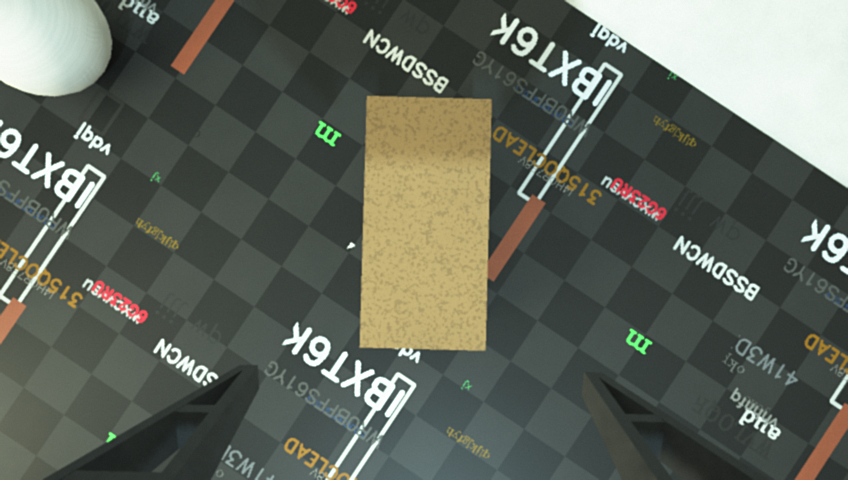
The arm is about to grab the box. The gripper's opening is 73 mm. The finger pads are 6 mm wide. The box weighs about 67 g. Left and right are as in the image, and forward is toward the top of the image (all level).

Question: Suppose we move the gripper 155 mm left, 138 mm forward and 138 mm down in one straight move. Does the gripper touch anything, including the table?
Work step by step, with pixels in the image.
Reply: Path of the gripper's tip: (420, 380) to (103, 25)
Height above the table: 136 mm to -2 mm
After 180 mm, a finger hits the ball at (52, 69).
Answer: Yes

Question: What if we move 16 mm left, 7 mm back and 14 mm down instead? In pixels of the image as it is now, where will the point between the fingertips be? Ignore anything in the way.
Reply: (357, 395)
